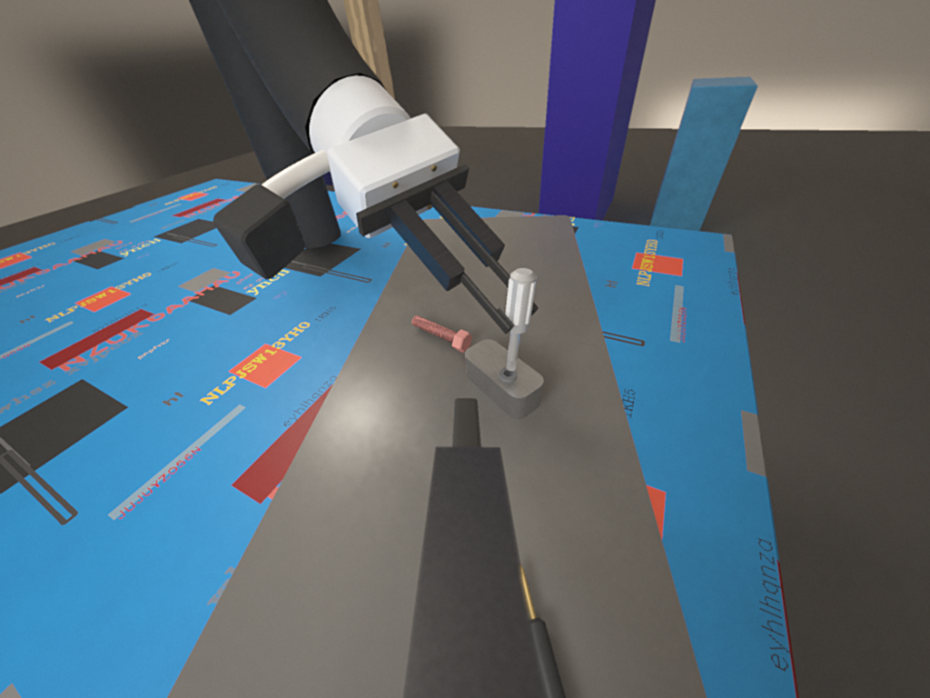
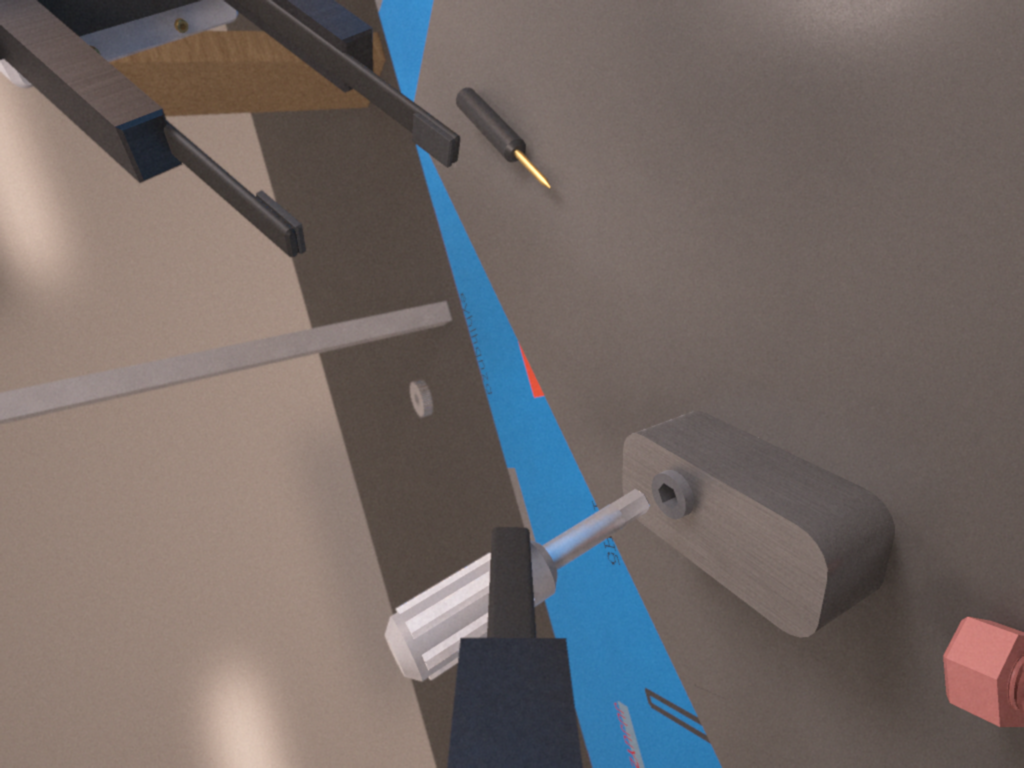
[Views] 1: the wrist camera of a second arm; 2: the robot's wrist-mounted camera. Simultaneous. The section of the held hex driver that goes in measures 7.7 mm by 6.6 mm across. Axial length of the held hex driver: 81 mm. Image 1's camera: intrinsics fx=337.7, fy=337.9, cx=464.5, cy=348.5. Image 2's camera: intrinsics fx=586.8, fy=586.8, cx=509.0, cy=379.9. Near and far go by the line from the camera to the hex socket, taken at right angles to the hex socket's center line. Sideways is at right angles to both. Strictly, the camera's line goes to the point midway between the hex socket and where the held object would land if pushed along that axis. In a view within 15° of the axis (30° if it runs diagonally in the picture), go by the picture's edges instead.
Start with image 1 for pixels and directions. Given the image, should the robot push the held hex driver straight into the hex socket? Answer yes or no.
No. Swing the held hex driver's back end 5 deg to the left and 7 deg nearer to the camera, pivoting on its leading end. Shift the held hex driver 2.0 mm to the left and 2.1 mm further from the camera. Then slide it straight in.
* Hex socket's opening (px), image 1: [508, 373]
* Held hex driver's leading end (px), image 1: [511, 368]
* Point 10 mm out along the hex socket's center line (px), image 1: [508, 364]
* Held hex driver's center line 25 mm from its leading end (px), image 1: [514, 342]
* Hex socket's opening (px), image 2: [668, 496]
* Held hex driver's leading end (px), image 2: [641, 499]
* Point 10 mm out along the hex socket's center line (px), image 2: [642, 507]
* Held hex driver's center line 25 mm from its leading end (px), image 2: [575, 541]
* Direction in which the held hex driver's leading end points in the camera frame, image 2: [0.83, -0.39, 0.40]
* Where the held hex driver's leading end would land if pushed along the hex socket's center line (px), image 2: [661, 491]
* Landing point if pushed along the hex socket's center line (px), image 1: [510, 375]
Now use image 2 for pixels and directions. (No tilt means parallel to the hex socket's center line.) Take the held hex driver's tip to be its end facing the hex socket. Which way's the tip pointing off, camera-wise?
Toward the camera.
